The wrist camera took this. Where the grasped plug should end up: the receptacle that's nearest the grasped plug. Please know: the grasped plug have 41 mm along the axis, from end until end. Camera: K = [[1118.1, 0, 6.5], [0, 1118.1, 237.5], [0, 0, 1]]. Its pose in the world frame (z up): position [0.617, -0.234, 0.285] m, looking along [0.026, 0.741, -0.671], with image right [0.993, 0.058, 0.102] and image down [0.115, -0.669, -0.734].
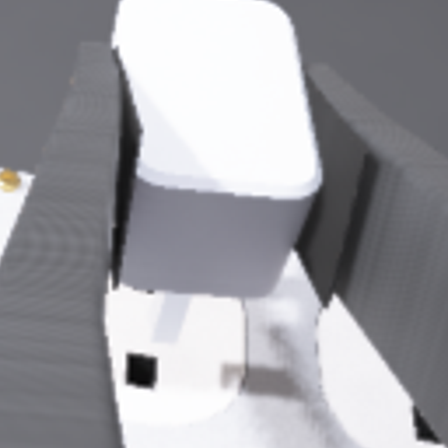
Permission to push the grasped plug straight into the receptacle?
Not yet. Swing the grasped plug's upper end 6 degrees away from the viewer, pivoting on its leading end. Twist it 7 degrees clockwise, as seen from its upper end. Then push it straight in.
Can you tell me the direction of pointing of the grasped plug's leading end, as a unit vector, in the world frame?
[0.01, 0.10, -0.99]
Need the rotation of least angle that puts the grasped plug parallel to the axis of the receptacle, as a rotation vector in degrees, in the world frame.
[-6, 1, 0]
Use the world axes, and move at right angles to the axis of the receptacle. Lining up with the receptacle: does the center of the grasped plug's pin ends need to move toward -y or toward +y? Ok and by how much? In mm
0.2 mm +y
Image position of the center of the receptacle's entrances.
(145, 322)
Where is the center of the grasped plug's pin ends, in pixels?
(158, 274)
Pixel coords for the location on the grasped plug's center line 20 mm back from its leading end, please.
(183, 188)
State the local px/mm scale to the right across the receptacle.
6.0
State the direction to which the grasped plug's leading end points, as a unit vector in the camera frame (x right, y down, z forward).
[-0.09, 0.66, 0.74]
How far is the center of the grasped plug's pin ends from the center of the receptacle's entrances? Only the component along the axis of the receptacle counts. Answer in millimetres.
11.6 mm
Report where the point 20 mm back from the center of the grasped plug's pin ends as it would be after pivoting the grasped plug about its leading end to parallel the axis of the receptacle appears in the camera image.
(184, 179)
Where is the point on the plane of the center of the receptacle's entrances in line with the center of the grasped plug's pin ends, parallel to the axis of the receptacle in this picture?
(145, 323)
